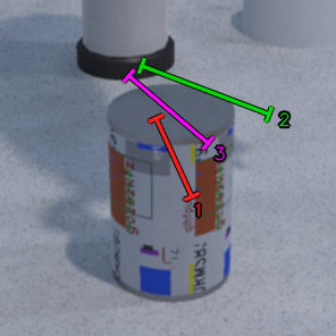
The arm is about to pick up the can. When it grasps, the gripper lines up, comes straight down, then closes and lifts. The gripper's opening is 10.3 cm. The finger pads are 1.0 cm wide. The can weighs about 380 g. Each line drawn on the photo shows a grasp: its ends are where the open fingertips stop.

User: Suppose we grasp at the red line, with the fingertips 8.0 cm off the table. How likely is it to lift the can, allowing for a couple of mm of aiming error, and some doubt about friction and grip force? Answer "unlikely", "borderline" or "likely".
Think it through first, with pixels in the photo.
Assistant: Open fingertips: [156, 118] and [191, 196]
Way in: clear.
The fingers overlap it by 3.0 cm from their tips.
Width at the pads: 7.3 cm
Once gripped, the pads press on it head-on.
Weight: about 380 g
Center of mass: [171, 192], 0.2 cm horizontally from the middle of where it's gripped
The pads can hold that.
Answer: likely
